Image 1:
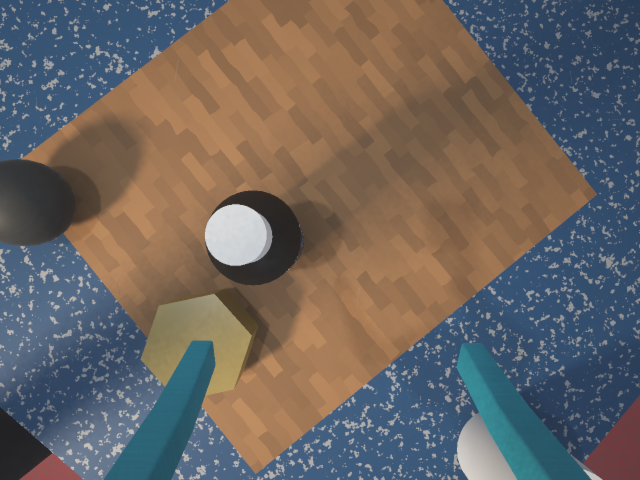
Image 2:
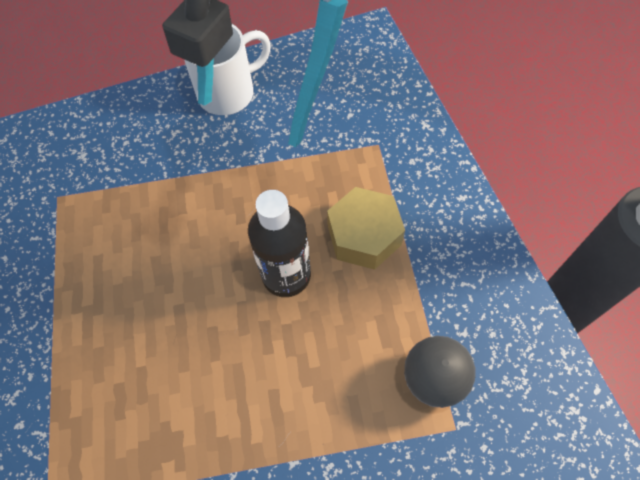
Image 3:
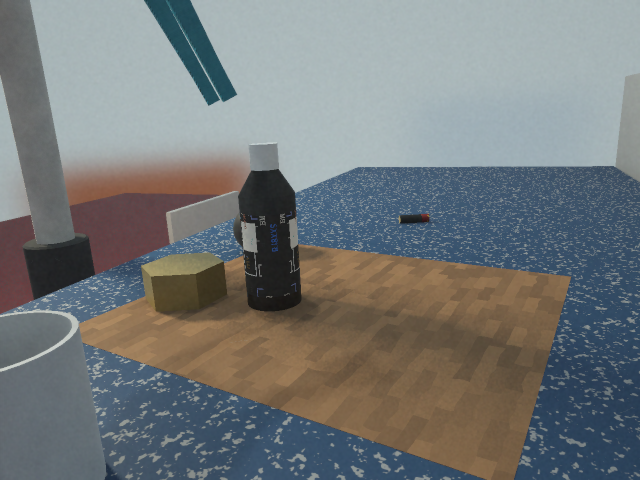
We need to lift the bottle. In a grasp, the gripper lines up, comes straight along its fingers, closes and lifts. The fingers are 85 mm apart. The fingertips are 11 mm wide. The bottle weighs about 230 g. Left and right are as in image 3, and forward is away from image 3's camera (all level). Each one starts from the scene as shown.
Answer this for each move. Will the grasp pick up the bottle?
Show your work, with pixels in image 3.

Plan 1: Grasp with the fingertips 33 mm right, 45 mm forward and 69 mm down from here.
Open fingertips: [262, 170] and [284, 179]
Their height above the table: 133 mm
Way in: clear.
The fingers overlap it by 34 mm from their tips.
Width at the pads: 36 mm
Once gripped, the pads press on it about 30° from head-on.
Weight: about 230 g
Center of mass: [270, 238]
The pads can hold that.
Answer: Yes

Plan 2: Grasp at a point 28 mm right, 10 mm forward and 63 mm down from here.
Open fingertips: [252, 169] and [273, 179]
Their height above the table: 139 mm
Way in: a finger hits the bottle at [249, 153].
Answer: No

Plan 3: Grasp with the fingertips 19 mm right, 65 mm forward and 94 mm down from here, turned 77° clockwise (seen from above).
Open fingertips: [222, 203] and [298, 192]
Their height above the table: 108 mm
Way in: clear.
The fingers overlap it by 24 mm from their tips.
Width at the pads: 54 mm
Once gripped, the pads press on it about 15° from head-on.
Weight: about 230 g
Center of mass: [270, 238]
The pads can hold that.
Answer: Yes

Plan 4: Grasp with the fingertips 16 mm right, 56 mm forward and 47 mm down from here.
Open fingertips: [245, 149] and [263, 154]
Their height above the table: 155 mm
Way in: clear.
The fingers overlap it by 9 mm from their tips.
Width at the pads: 25 mm
Once gripped, the pads press on it about 15° from head-on.
Weight: about 230 g
Center of mass: [270, 238]
The pads can hold that.
Answer: Yes

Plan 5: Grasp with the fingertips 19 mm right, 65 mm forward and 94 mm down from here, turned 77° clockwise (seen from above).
Open fingertips: [221, 204] and [298, 193]
Their height above the table: 108 mm
Way in: clear.
The fingers overlap it by 24 mm from their tips.
Width at the pads: 53 mm
Once gripped, the pads press on it about 15° from head-on.
Weight: about 230 g
Center of mass: [270, 238]
The pads can hold that.
Answer: Yes
